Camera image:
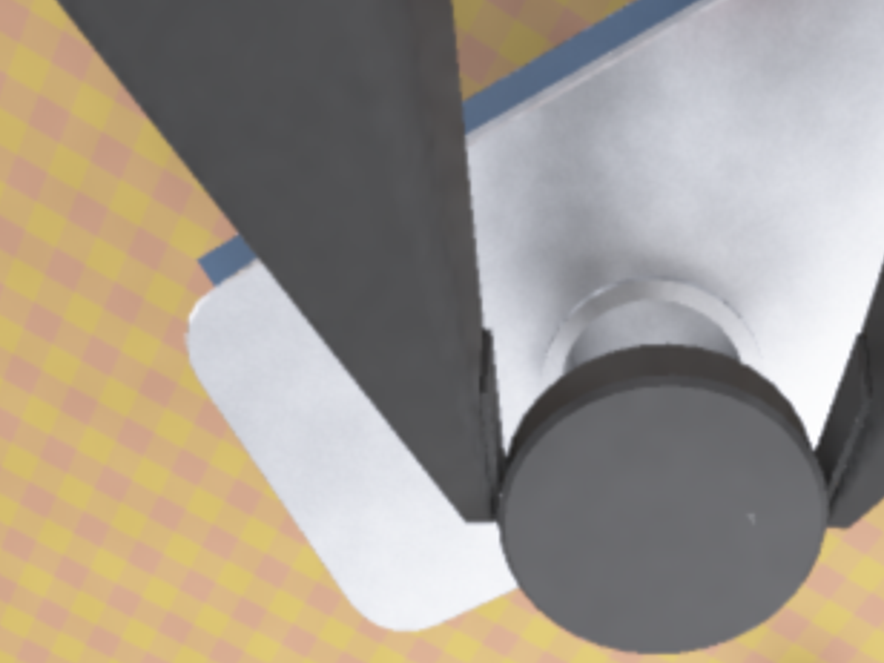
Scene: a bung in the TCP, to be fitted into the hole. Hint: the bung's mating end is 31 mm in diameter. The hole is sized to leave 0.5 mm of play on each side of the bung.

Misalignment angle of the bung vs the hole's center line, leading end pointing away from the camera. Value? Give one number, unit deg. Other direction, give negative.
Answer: -7.6
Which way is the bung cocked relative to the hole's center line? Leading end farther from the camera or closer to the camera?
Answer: Closer
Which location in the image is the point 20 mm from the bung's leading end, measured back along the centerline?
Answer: (658, 487)
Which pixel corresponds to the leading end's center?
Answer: (652, 421)
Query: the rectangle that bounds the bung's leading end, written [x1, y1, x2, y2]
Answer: [570, 344, 735, 492]
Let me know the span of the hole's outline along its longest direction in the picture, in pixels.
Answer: 186
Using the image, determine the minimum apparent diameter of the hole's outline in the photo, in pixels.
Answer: 177
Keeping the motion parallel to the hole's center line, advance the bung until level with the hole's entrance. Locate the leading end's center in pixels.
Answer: (653, 375)
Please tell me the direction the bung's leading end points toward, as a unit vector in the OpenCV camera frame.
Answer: [0.01, -0.55, 0.84]
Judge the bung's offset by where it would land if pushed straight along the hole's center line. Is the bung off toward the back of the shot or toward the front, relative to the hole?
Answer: Toward the front
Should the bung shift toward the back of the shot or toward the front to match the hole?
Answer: Toward the back
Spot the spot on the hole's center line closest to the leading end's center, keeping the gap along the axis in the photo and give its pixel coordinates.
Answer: (650, 439)
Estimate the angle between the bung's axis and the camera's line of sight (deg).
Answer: 27.4
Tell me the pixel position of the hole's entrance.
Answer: (652, 391)
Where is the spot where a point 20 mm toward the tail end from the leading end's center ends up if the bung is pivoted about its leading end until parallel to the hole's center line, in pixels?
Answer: (650, 470)
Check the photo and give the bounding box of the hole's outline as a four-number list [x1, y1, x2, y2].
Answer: [560, 300, 746, 477]
